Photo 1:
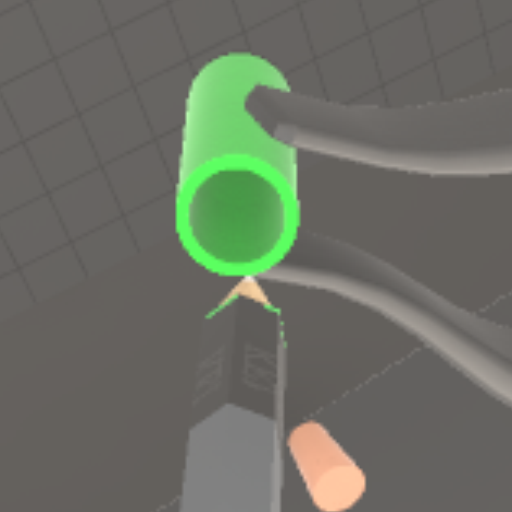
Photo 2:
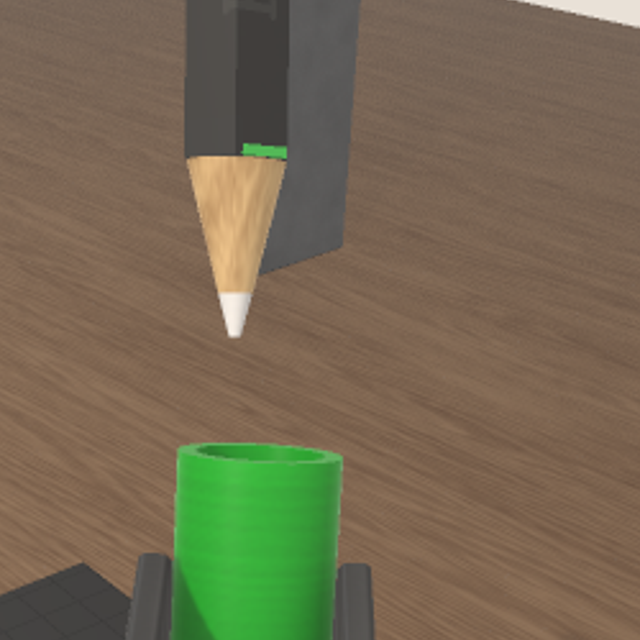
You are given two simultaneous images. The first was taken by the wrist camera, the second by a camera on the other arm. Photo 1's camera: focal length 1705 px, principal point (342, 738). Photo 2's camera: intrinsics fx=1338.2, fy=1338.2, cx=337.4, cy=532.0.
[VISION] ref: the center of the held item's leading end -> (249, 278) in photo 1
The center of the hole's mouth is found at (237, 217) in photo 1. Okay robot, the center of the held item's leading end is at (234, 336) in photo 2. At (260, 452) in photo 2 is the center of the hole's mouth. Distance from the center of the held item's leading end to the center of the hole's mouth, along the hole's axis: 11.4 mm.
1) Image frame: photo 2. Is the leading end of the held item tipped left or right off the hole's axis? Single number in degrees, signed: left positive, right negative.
-2.0
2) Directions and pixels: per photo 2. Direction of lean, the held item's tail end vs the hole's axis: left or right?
Left
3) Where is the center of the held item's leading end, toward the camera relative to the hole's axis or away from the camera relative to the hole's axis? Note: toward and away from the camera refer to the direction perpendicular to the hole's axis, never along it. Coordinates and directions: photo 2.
Toward
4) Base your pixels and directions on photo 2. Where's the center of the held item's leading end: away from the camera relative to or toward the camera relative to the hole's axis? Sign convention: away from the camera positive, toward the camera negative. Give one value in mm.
-2.9
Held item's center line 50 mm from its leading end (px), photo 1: (234, 475)
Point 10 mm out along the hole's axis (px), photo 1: (236, 245)
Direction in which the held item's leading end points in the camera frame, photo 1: [-0.01, -0.63, 0.78]
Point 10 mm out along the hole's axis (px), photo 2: (265, 351)
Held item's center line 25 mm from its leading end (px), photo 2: (237, 63)
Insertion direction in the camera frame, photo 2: [-0.06, 0.98, 0.17]
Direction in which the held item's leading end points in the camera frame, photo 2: [-0.02, 0.99, 0.16]
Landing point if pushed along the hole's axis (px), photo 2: (229, 454)
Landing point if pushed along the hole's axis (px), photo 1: (249, 245)
